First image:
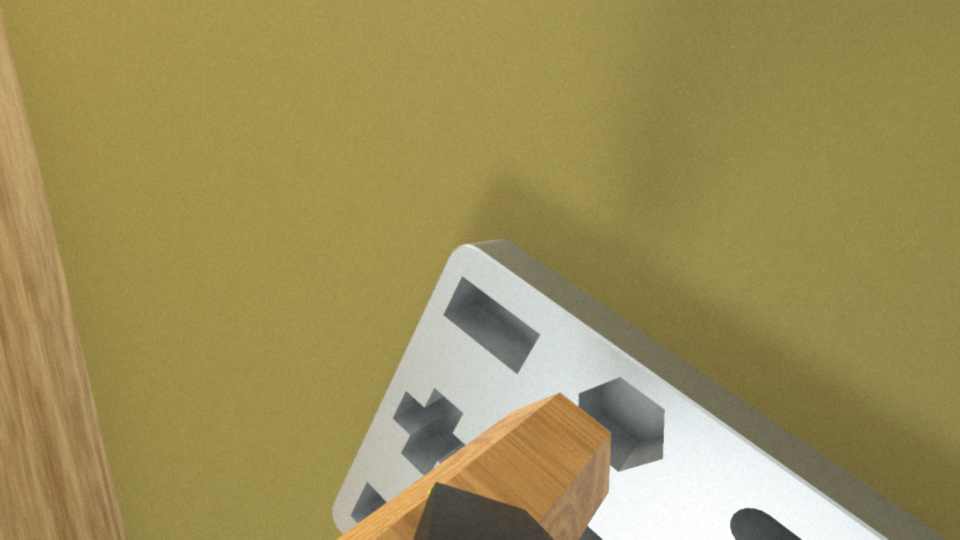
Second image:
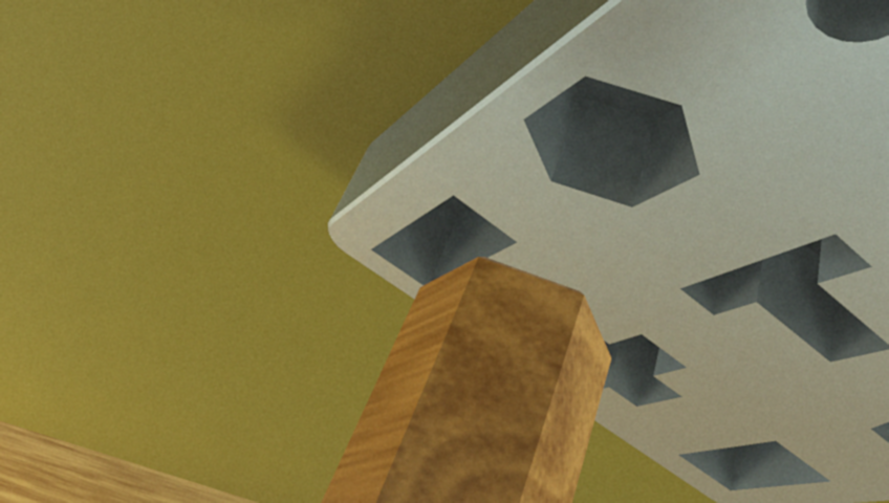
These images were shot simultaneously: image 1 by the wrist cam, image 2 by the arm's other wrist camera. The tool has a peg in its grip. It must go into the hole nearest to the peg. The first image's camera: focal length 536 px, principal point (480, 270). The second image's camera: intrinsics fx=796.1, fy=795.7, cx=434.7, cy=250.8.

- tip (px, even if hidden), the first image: (560, 448)
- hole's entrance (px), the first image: (619, 425)
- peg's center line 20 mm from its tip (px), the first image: (530, 479)
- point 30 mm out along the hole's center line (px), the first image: (588, 462)
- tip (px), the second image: (516, 316)
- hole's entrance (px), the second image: (610, 146)
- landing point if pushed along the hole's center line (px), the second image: (570, 154)
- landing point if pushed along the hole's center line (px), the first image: (604, 403)
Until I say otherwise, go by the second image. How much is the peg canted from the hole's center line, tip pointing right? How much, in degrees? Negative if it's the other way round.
1
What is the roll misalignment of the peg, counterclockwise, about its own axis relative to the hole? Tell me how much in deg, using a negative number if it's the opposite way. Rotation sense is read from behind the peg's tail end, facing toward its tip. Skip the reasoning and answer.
0
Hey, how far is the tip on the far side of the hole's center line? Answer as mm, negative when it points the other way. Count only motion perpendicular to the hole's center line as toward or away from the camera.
5
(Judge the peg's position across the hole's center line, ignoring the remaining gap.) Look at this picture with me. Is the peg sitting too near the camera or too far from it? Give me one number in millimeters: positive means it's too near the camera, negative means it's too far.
-5 mm
